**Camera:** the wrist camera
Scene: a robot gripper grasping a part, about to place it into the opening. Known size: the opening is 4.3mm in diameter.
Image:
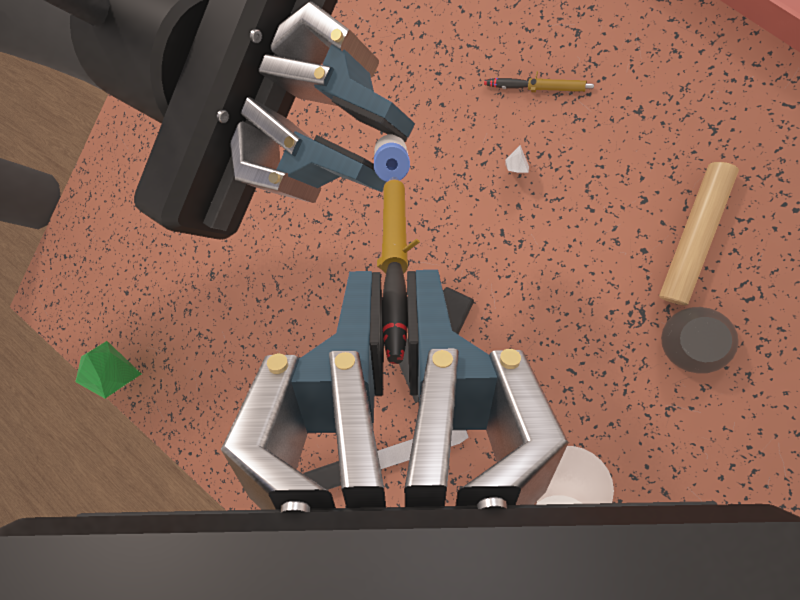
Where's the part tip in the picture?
[394, 179]

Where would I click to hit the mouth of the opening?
[391, 164]

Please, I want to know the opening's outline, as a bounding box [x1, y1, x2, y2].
[386, 158, 397, 170]

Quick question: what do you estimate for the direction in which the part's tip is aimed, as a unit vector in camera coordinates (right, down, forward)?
[-0.01, -0.73, 0.68]

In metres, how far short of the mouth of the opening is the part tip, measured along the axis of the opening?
Unclear when looking along the axis: about 0.0000 to 0.0160 m. A side view would settle it.

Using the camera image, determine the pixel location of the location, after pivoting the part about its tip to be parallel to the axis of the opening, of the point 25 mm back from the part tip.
[396, 198]

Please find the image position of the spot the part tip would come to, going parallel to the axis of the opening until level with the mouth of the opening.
[394, 179]

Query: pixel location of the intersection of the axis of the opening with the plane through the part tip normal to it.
[392, 165]

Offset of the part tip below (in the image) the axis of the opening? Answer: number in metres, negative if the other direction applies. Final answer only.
0.0052

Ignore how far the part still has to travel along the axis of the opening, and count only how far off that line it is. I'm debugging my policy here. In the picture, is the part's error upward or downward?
Downward

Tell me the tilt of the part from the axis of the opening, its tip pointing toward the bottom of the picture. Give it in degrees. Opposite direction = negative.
-20

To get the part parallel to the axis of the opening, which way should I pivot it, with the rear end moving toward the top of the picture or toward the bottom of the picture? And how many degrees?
up, 20 degrees

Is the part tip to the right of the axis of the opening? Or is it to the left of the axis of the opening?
right
